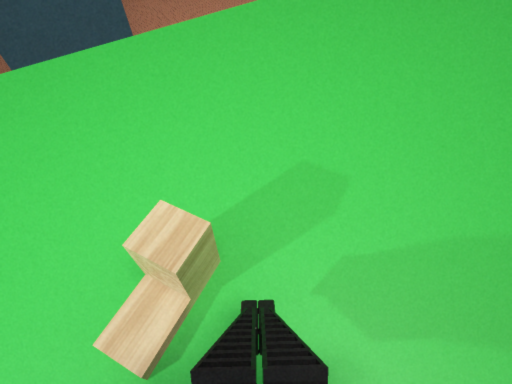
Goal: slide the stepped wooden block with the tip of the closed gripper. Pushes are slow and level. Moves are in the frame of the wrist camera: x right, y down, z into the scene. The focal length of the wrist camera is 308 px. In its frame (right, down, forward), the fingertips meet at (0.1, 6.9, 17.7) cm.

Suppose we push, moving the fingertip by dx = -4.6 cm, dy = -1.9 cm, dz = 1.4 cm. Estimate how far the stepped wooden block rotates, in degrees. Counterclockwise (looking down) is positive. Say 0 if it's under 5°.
0

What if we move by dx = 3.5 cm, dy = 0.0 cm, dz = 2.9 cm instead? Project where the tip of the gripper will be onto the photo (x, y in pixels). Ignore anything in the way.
(309, 295)

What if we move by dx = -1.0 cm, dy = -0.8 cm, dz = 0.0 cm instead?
(240, 299)
